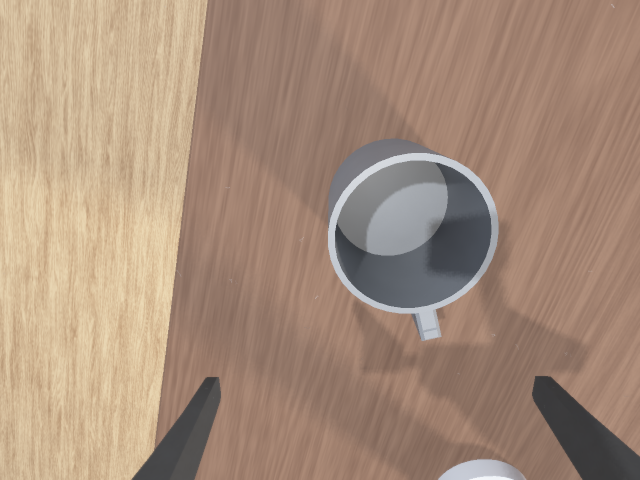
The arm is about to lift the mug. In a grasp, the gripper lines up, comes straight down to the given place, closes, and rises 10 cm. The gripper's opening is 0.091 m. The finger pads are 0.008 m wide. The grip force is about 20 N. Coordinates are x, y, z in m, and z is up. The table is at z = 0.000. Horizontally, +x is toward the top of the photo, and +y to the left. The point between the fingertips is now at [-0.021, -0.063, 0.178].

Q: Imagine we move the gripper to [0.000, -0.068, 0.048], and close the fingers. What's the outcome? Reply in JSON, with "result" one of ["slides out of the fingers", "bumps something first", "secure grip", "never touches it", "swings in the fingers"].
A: {"result": "secure grip"}
